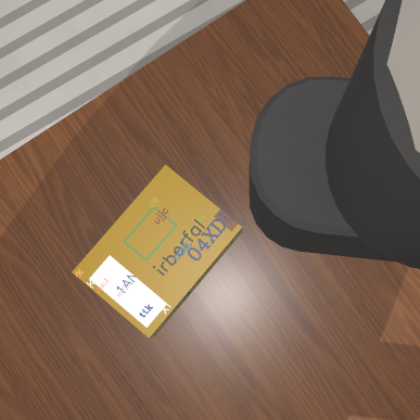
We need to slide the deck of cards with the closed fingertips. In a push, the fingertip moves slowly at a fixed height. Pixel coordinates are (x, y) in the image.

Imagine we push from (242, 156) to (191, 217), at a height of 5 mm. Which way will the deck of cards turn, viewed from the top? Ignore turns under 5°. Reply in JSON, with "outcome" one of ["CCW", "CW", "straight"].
{"outcome": "straight"}
